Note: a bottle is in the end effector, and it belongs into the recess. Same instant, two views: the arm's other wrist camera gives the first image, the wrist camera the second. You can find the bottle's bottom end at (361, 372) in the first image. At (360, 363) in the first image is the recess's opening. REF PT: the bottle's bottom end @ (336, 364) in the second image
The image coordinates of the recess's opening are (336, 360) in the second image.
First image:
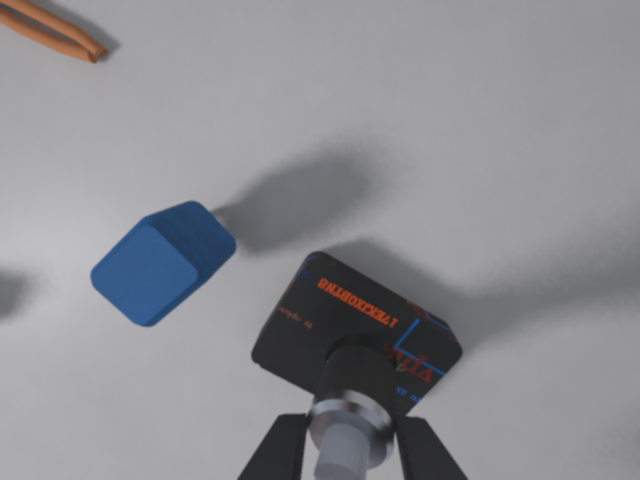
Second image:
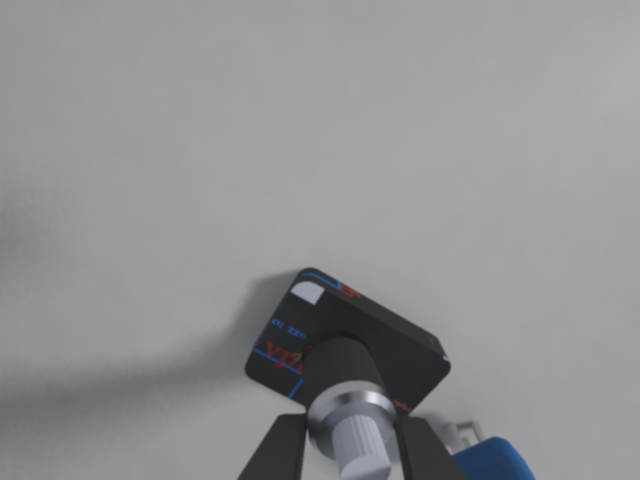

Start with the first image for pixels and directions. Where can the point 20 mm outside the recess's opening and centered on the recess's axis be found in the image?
(364, 404)
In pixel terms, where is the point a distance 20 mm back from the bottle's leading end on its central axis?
(352, 414)
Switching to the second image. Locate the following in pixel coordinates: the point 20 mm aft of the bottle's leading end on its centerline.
(347, 406)
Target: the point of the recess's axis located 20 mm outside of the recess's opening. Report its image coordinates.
(335, 400)
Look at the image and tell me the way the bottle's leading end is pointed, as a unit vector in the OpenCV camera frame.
[-0.14, -0.30, 0.94]
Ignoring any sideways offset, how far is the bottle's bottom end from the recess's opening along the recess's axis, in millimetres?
3.7 mm
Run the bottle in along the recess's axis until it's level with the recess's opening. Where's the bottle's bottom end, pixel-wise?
(336, 358)
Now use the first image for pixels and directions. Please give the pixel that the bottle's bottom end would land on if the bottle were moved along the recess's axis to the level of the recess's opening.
(360, 365)
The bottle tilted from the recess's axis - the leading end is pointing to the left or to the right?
right
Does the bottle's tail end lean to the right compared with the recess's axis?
no
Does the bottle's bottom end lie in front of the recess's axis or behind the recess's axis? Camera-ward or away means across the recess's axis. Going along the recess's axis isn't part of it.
behind
